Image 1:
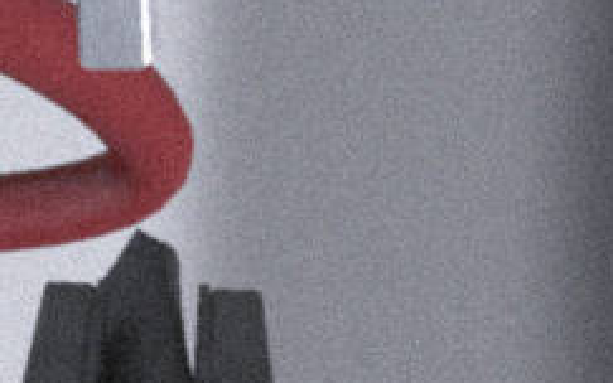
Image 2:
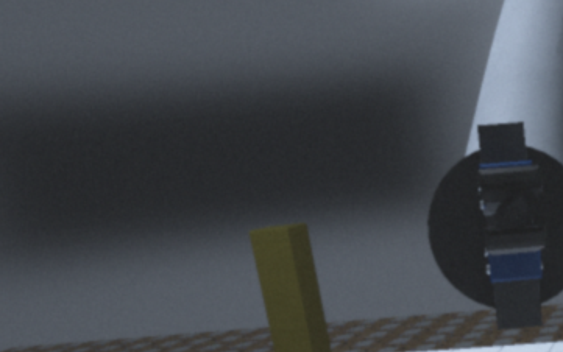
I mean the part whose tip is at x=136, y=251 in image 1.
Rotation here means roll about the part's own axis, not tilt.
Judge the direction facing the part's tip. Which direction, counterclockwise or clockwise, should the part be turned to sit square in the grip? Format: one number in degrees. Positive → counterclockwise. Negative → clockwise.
-29.2

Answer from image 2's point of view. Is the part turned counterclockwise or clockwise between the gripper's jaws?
Counterclockwise
